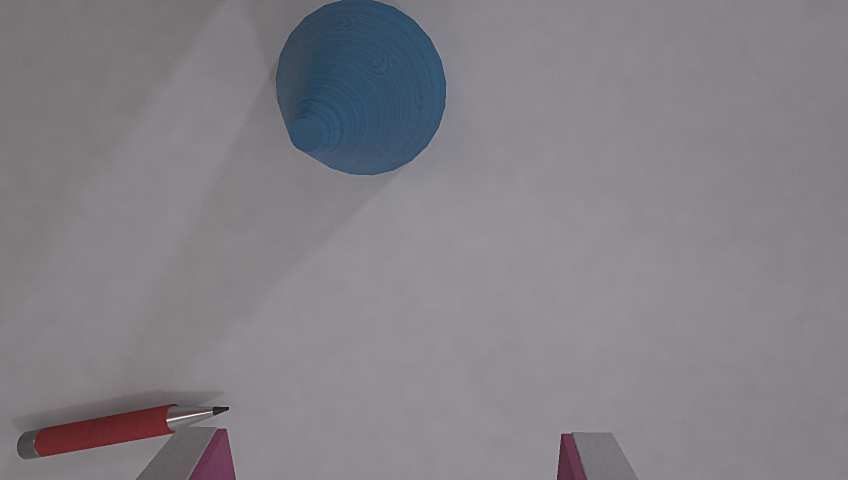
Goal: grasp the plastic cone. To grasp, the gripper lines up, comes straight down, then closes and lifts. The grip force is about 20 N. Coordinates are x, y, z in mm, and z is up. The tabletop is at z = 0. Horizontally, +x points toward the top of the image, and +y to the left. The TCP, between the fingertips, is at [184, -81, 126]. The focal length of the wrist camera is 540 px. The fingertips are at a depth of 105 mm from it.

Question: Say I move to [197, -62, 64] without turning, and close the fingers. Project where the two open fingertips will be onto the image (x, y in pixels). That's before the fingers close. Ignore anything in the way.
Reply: [240, 268] and [453, 268]

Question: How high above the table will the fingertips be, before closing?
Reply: 64 mm

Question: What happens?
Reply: The fingers miss it, and close on air.

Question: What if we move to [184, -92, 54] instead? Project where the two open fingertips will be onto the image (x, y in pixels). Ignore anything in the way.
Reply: [351, 293] and [549, 294]
